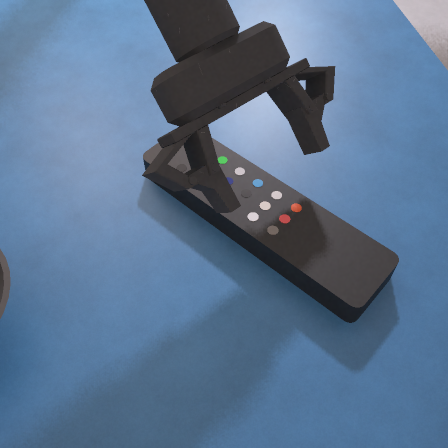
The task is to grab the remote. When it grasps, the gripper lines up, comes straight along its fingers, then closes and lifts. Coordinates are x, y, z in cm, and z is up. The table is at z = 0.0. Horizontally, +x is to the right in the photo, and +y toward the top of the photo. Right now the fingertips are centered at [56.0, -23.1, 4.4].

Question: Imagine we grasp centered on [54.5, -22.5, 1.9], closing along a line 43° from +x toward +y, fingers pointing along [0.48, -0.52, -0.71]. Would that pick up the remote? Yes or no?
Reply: Yes
